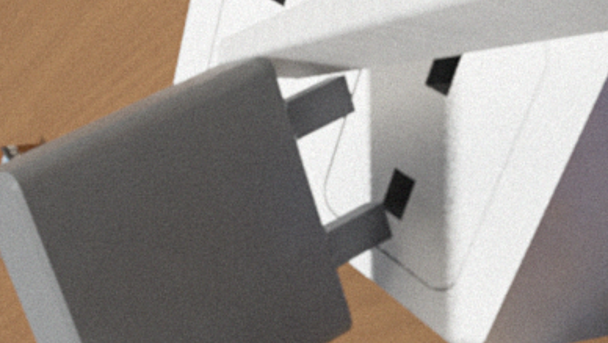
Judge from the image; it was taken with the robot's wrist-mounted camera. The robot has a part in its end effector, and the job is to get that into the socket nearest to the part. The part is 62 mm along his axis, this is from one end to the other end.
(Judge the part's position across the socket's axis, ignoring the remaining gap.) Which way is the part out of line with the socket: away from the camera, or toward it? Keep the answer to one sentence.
It is out of line away from the camera.
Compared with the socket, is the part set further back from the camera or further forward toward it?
Further back
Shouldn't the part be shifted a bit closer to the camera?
Yes
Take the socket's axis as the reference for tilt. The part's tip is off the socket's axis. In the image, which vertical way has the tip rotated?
Up
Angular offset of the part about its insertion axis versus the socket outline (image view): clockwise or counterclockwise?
counterclockwise
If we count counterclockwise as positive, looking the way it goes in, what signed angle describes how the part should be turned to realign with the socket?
-28°
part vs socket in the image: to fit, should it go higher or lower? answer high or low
high
